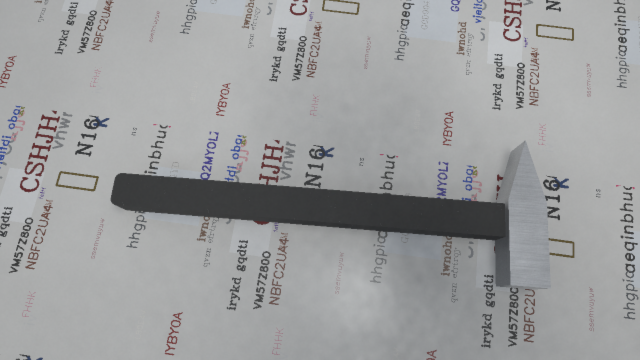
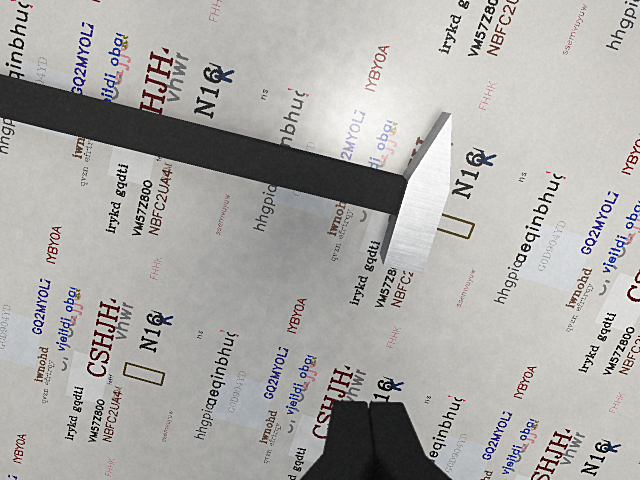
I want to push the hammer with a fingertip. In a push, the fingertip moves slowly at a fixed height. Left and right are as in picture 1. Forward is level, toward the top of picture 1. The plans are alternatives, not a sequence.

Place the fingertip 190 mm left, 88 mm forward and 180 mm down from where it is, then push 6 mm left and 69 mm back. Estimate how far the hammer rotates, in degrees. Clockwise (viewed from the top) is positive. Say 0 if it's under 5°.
-11

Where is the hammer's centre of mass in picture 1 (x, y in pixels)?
[487, 224]

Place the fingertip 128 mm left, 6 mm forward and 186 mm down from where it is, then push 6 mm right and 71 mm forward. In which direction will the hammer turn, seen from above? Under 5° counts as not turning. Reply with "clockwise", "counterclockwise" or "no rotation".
clockwise

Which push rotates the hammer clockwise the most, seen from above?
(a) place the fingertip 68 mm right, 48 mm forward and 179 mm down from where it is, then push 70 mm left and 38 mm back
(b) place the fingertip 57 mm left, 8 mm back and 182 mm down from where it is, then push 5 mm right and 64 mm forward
(b)

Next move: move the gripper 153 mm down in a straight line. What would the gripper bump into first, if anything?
Nothing

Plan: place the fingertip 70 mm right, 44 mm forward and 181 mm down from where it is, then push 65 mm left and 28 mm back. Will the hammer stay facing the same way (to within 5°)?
Yes.
